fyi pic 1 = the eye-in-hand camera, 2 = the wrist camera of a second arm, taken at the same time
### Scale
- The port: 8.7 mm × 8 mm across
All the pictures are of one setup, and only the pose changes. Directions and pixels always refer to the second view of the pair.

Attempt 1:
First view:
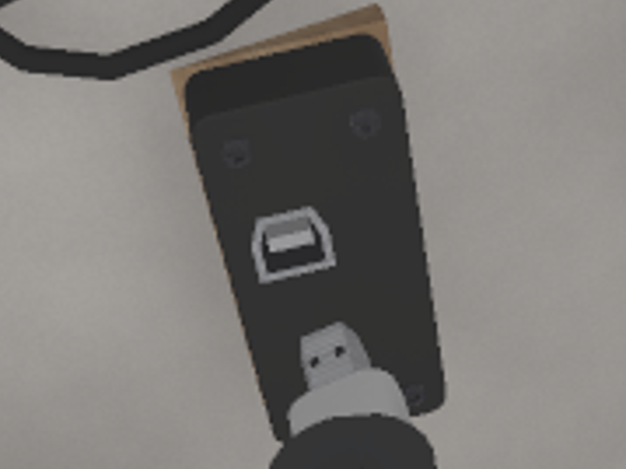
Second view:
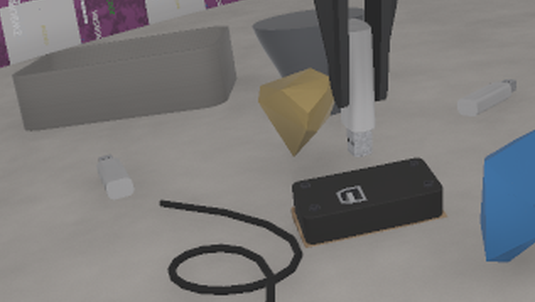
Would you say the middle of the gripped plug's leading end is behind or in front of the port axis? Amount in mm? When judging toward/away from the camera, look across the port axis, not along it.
2.9 mm behind
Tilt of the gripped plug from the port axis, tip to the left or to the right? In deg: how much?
1° left
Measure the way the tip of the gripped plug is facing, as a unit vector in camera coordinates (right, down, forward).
[0.09, 0.90, 0.44]
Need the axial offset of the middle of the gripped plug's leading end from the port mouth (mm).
18.3

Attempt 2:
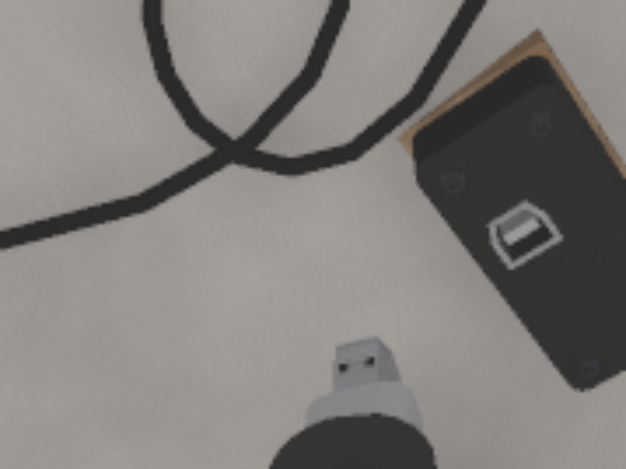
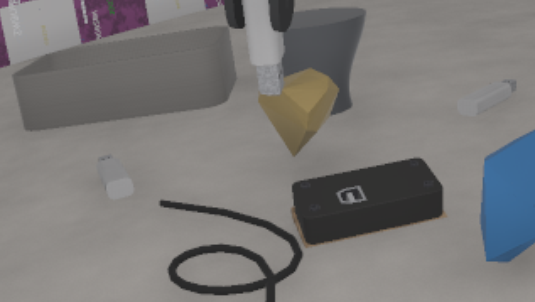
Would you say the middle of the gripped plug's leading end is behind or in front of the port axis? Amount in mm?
20.3 mm in front
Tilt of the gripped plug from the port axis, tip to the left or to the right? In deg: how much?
0°
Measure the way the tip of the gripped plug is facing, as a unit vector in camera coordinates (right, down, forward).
[0.10, 0.88, 0.47]
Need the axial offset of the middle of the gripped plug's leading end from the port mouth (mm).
59.5

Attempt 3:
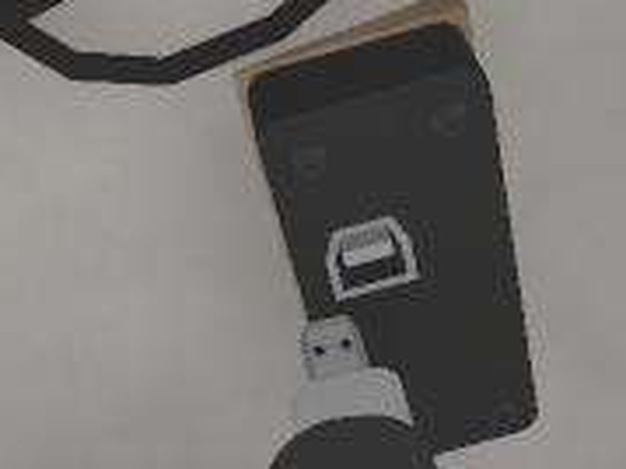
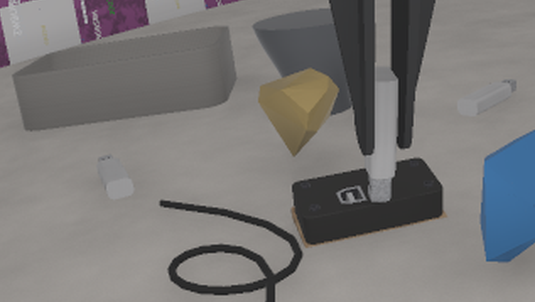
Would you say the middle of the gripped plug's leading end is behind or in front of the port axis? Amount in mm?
5.1 mm in front
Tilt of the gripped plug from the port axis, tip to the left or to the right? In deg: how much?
4° left
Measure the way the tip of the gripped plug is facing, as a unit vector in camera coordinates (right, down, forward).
[0.03, 0.90, 0.44]
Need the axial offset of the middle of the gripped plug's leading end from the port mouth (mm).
1.8
